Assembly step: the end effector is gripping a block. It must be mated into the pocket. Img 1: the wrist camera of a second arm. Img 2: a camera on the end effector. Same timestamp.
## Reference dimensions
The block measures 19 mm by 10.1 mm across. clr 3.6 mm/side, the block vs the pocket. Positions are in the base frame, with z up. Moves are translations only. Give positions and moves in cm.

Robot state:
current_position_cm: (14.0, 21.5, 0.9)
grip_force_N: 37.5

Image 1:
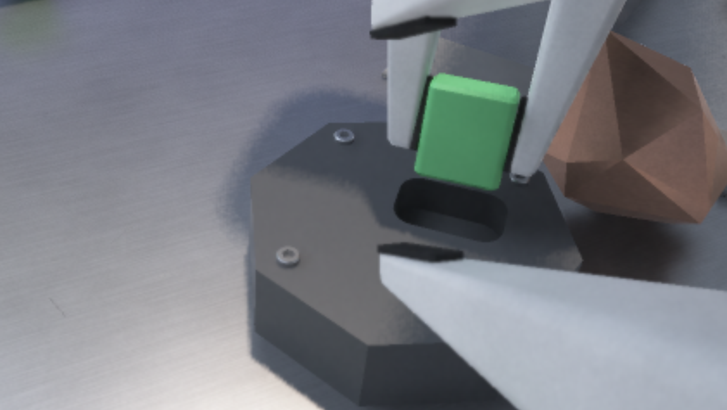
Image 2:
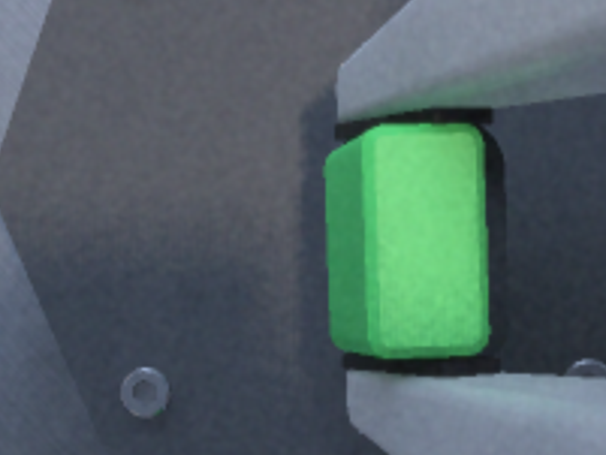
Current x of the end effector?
14.0
